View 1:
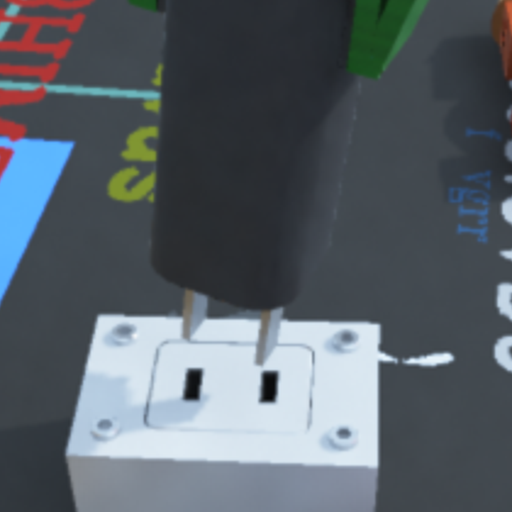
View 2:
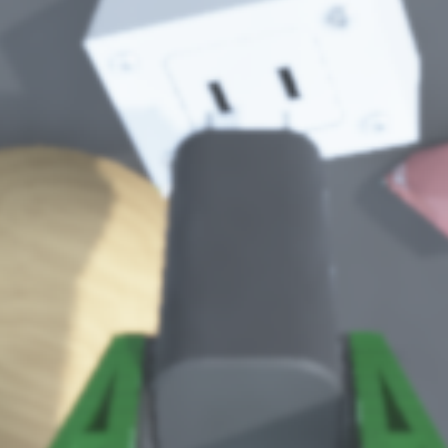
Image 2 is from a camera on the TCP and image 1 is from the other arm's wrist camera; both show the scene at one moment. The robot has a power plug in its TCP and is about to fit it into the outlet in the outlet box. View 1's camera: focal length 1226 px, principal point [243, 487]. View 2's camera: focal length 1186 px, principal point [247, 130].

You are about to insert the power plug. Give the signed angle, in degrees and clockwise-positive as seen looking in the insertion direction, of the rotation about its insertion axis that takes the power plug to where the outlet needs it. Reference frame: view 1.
-19°

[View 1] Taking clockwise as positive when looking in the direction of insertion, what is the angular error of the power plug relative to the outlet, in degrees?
19°

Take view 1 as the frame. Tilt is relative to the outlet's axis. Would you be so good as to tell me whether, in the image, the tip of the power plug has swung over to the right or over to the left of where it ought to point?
It has swung 8° over to the left.
